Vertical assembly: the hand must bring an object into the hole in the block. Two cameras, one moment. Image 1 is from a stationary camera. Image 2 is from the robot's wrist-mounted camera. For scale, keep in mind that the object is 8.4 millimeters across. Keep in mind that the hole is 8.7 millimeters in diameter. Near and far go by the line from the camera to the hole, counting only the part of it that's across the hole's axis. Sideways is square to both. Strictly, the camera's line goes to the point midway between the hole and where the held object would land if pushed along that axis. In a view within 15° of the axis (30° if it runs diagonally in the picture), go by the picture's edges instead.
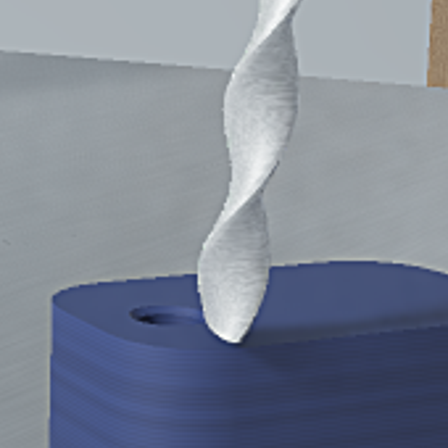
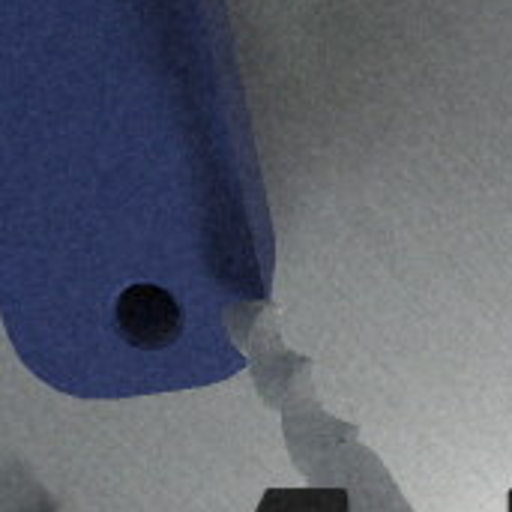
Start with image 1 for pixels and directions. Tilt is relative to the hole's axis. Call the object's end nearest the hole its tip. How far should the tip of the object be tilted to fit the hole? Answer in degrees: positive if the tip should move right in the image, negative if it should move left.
+6°
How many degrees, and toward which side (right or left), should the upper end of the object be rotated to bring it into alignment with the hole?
6° to the left
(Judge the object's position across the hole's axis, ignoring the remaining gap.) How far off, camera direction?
13.0 mm too close to the camera.
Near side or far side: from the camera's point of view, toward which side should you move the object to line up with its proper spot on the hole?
Far side
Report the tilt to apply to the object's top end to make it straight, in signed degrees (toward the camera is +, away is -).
-12°
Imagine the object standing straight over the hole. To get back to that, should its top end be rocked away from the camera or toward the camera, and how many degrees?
Away from the camera, 12 degrees.
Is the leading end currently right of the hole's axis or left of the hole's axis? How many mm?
right, 6.6 mm
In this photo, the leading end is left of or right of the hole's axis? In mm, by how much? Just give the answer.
right, 6.6 mm
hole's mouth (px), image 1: (170, 315)
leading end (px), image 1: (223, 325)
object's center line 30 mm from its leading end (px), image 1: (262, 93)
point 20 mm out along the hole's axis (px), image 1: (175, 161)
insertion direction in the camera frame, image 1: [0.00, 0.98, 0.18]
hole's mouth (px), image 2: (146, 315)
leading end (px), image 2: (251, 313)
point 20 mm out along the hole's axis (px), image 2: (126, 371)
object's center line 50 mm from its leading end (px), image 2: (337, 465)
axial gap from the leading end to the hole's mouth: 2.3 mm
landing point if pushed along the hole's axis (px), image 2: (252, 307)
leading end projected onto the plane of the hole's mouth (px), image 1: (222, 344)
